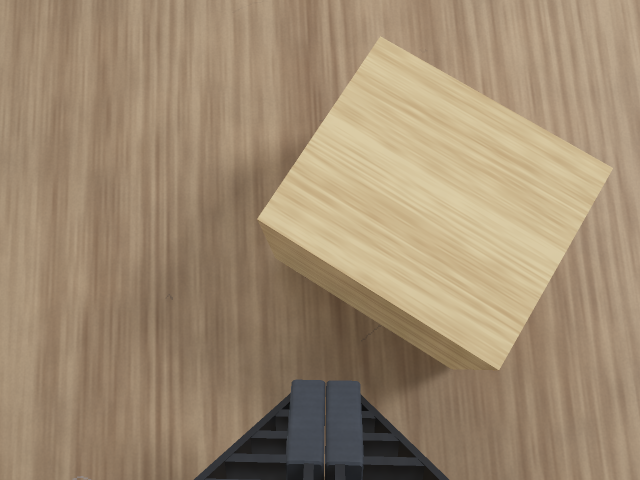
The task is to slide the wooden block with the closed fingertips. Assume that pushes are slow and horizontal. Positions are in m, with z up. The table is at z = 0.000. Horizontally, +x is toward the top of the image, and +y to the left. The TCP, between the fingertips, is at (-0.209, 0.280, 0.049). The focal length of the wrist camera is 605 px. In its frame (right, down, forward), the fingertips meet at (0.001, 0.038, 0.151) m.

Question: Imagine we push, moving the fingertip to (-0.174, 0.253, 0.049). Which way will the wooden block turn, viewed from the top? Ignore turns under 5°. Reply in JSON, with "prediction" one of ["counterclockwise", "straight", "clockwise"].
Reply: {"prediction": "counterclockwise"}
